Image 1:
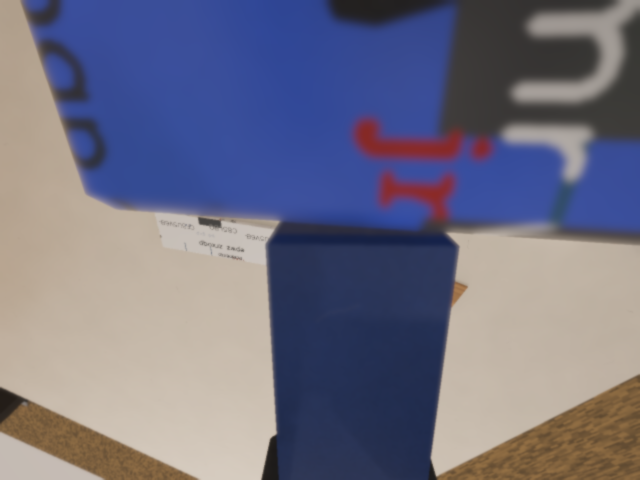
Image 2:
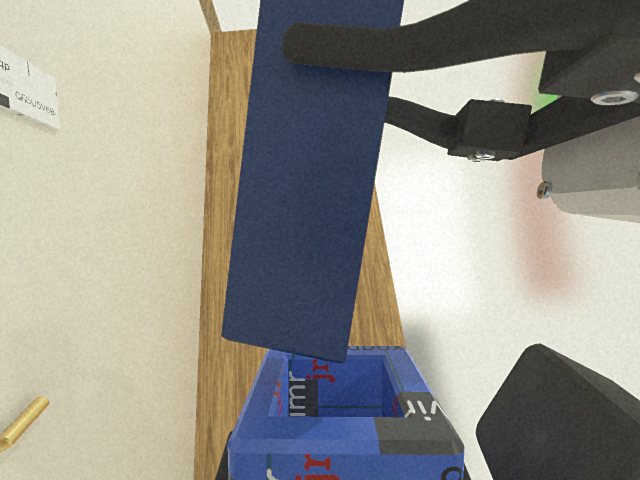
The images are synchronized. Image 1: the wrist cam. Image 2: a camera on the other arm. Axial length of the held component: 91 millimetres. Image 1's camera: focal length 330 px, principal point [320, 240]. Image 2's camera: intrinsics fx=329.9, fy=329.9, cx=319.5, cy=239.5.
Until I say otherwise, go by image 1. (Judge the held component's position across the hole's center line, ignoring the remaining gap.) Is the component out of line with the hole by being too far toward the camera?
No
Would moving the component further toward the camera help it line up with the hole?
Yes
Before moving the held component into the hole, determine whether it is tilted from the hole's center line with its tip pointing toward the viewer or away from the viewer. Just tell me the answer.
Away
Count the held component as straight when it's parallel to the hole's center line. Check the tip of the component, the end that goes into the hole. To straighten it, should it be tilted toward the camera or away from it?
Toward the camera
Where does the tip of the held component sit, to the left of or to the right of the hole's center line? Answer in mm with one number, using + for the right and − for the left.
-1
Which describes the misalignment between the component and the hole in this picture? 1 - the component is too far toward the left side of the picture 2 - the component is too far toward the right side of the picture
1
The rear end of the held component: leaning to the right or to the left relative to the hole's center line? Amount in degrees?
Right, 1°
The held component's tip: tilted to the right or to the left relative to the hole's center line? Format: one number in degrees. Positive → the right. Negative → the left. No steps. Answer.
-1
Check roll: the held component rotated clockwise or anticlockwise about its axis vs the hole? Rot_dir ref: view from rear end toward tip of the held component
Clockwise
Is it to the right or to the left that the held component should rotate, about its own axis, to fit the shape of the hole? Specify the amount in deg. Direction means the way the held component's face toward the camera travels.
Left, 7°
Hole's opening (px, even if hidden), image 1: [365, 160]
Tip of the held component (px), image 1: [355, 214]
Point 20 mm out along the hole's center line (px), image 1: [358, 283]
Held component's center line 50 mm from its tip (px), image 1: [349, 428]
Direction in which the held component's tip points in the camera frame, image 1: [0.00, -0.95, -0.31]
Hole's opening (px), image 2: [336, 380]
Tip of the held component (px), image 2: [295, 330]
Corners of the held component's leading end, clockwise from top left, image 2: [227, 340], [263, 307], [346, 323], [339, 363]
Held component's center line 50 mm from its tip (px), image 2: [323, 130]
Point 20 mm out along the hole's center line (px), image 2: [336, 302]
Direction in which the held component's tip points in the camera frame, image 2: [-0.14, 0.98, 0.11]
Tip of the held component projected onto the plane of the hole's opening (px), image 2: [295, 377]
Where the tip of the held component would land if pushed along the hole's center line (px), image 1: [359, 145]
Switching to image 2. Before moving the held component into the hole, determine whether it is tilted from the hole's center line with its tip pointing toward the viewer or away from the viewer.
Away
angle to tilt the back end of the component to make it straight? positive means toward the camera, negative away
-2°
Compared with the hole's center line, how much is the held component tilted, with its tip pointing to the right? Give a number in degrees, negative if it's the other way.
-9
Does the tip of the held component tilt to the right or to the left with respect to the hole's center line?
Left
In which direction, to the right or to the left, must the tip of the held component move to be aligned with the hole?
Right
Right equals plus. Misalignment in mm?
-11 mm
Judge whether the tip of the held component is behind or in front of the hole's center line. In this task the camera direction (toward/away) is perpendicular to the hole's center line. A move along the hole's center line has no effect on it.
Behind
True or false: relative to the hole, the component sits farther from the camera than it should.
True
